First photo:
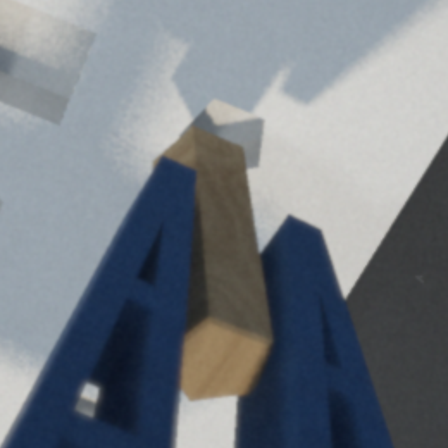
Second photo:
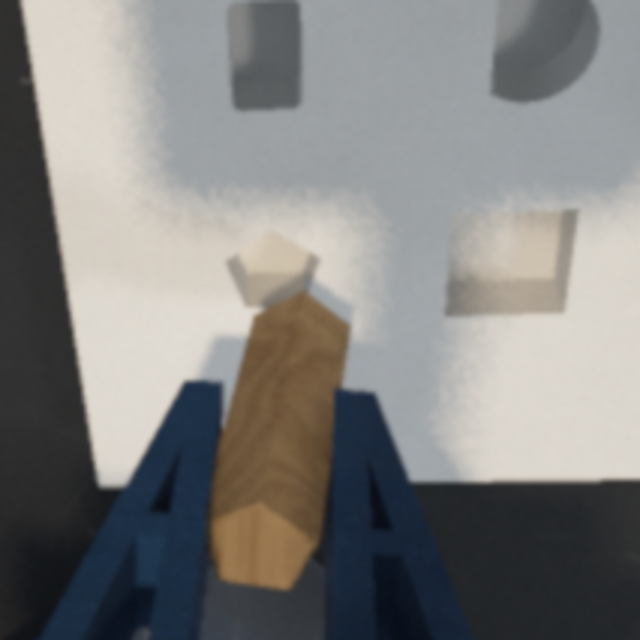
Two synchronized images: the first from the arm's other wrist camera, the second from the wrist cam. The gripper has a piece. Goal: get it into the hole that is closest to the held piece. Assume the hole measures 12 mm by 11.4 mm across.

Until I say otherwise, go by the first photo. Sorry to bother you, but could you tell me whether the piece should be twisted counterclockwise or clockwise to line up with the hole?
Counterclockwise
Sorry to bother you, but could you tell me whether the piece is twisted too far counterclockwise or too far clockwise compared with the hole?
Clockwise
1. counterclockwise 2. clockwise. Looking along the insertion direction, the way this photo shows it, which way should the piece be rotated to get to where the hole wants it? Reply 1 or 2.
1
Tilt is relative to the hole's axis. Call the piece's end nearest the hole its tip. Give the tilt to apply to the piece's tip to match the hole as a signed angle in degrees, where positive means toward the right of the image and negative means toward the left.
+6.5°
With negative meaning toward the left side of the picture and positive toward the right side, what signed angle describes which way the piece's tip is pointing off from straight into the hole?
-6.5°
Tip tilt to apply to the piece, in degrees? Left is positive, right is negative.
-6.5°
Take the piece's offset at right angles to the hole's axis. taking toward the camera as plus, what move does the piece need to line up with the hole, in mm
-2 mm
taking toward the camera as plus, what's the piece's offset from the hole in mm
+2 mm
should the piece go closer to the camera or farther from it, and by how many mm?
farther from the camera, 2 mm
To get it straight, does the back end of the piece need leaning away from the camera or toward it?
Toward the camera
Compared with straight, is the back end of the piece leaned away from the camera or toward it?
Away from the camera
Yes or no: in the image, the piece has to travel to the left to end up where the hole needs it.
No
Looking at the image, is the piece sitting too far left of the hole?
Yes
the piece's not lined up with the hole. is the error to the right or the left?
to the left
